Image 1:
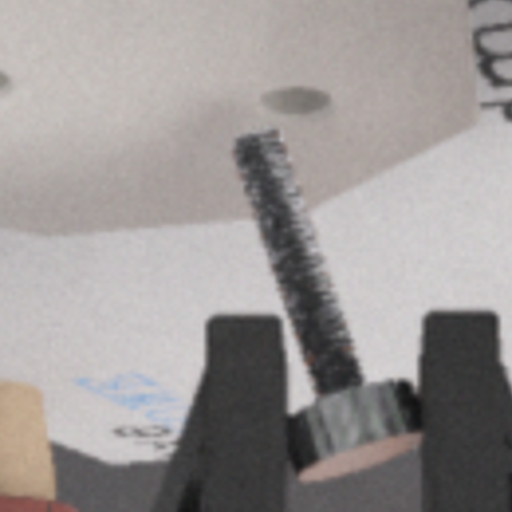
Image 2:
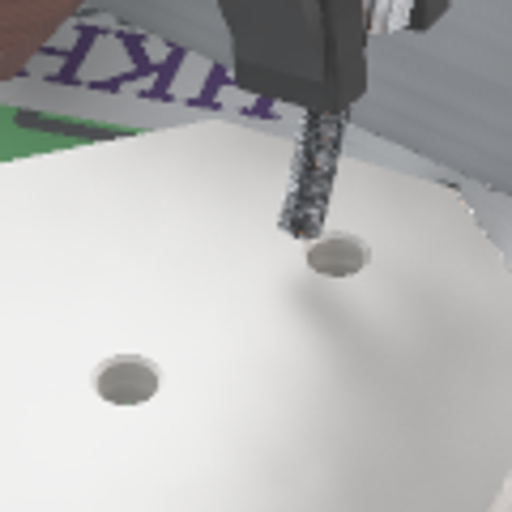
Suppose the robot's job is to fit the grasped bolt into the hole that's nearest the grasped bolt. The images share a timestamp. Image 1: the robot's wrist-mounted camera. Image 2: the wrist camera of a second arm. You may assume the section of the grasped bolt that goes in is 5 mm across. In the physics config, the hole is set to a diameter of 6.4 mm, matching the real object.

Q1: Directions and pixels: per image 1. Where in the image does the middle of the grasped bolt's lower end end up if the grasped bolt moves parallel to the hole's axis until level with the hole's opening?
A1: x=254, y=94
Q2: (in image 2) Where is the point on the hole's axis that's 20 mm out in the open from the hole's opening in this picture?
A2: x=342, y=104
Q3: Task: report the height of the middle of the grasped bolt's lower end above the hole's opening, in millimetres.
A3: 4
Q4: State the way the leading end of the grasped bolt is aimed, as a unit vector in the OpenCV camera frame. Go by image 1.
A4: [-0.31, -0.94, 0.15]
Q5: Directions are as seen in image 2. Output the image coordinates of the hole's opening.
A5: x=336, y=253
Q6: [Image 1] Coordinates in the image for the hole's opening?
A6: x=296, y=105
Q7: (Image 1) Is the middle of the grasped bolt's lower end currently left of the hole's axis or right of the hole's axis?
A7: left
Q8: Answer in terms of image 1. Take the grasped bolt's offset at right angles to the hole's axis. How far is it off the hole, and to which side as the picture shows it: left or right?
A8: 4 mm to the left
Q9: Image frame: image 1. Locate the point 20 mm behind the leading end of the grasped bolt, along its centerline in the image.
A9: x=325, y=344
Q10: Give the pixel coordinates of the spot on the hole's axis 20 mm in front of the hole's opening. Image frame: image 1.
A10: x=298, y=312
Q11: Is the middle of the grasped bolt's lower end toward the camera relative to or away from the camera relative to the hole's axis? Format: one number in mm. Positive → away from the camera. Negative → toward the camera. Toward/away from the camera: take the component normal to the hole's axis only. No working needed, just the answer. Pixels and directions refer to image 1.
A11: -2
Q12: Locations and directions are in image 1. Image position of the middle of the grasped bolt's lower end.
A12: x=254, y=138
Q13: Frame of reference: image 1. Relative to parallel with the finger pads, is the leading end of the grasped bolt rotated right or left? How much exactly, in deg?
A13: 17° left
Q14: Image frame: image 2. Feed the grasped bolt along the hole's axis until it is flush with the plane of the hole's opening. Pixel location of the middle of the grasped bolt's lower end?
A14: x=298, y=263
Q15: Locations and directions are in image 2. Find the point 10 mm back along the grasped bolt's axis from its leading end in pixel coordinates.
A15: x=318, y=145
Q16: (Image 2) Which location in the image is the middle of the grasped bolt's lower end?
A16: x=299, y=230
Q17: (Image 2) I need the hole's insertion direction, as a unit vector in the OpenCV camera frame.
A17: [-0.02, 0.85, 0.53]
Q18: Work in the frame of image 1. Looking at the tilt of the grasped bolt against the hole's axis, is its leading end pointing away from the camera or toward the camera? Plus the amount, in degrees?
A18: 1° toward
